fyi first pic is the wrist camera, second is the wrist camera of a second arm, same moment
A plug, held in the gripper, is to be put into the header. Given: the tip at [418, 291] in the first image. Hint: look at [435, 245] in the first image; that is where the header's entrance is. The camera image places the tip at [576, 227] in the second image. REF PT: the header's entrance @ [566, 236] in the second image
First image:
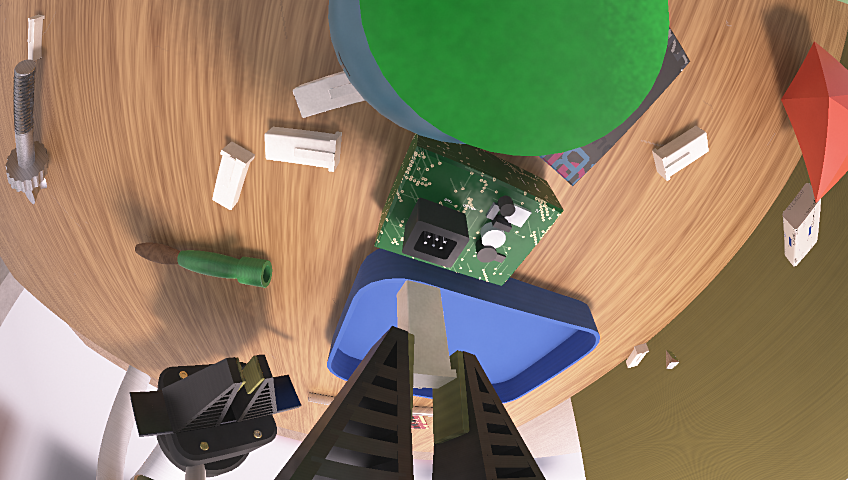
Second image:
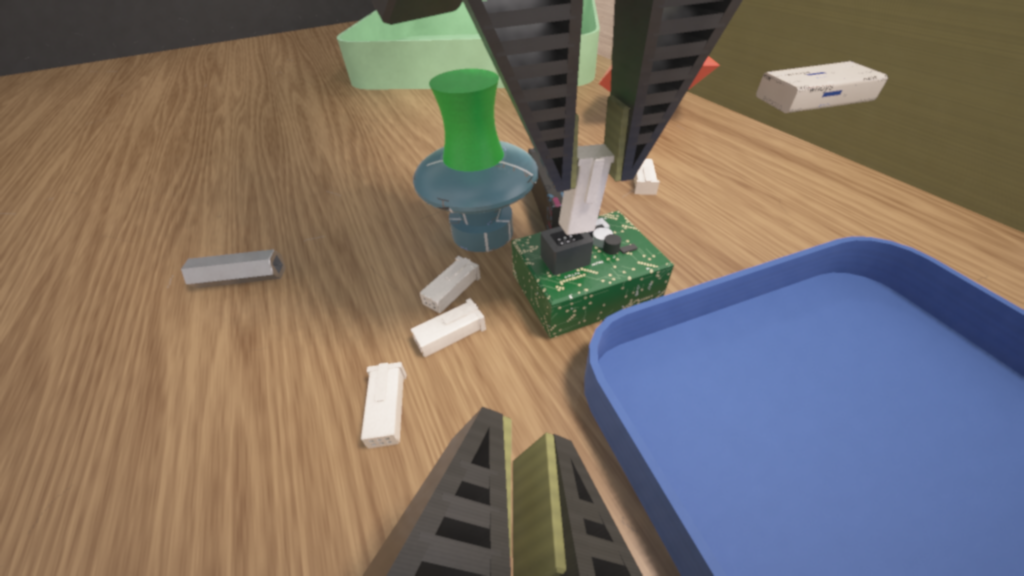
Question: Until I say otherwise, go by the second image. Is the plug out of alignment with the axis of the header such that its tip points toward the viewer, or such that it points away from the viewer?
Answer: toward
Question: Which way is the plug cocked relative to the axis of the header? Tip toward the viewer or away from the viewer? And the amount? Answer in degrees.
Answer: 3° toward
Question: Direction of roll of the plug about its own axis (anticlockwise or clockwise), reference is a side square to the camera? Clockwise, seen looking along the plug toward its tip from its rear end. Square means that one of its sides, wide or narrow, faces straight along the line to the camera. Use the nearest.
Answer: anticlockwise
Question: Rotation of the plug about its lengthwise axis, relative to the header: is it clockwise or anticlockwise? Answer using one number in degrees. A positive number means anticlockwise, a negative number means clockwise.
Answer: -3
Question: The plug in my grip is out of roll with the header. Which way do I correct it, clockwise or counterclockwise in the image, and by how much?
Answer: Counterclockwise, by 3°.
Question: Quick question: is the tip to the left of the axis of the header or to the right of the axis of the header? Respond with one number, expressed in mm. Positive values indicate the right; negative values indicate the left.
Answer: 3.2
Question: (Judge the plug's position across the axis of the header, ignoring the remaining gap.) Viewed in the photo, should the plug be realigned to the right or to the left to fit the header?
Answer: Left
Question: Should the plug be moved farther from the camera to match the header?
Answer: Yes
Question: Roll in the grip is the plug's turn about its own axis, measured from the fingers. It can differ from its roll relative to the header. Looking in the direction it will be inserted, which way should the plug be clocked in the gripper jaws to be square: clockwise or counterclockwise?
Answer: Clockwise
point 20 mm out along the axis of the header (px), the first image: [435, 300]
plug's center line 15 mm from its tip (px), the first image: [422, 337]
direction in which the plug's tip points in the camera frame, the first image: [-0.08, -0.68, 0.73]
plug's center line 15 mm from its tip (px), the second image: [584, 187]
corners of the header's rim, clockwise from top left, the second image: [549, 234], [574, 226], [584, 238], [558, 246]
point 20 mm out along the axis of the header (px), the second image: [569, 189]
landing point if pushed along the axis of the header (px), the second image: [574, 251]
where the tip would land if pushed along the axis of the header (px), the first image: [419, 264]
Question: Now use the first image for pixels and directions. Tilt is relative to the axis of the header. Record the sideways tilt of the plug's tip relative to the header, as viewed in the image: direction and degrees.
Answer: Left, 6°
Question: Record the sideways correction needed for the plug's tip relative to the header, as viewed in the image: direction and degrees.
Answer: Right, 6°
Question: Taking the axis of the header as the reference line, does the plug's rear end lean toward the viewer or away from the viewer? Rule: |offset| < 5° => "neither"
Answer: neither
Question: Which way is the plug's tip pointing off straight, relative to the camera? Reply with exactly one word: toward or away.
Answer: toward
